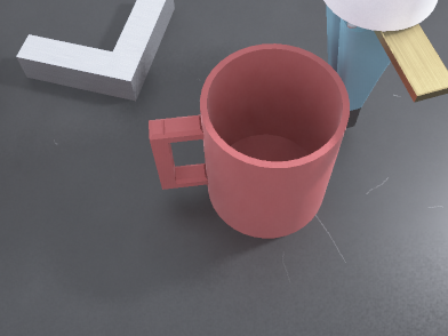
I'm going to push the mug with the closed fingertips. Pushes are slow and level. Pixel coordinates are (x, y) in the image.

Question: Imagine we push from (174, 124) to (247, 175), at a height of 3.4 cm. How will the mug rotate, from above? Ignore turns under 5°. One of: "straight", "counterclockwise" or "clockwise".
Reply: counterclockwise
